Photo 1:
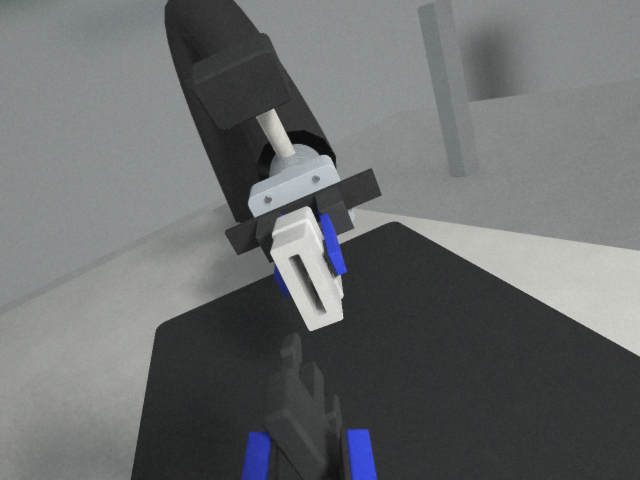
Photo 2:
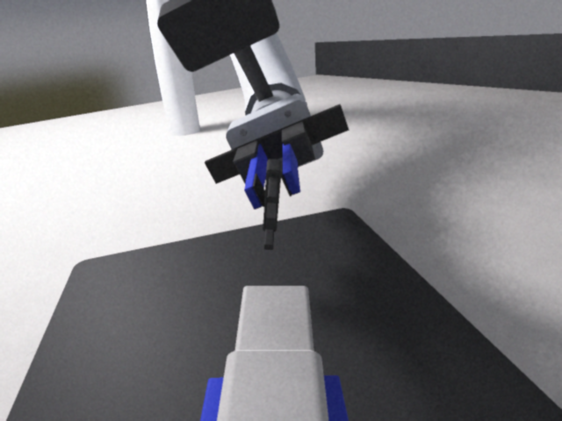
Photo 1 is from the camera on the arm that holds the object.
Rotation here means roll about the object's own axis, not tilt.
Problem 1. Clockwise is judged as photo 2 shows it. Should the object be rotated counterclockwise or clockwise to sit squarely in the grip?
Counterclockwise

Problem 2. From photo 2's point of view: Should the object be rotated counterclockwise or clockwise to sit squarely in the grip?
Counterclockwise
